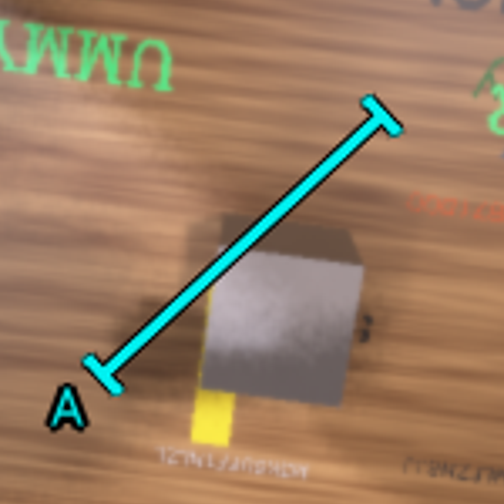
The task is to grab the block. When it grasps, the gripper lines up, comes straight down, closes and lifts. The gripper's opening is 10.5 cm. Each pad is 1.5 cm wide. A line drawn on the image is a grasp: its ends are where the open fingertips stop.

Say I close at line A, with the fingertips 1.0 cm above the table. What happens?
It slips out as the fingers close.
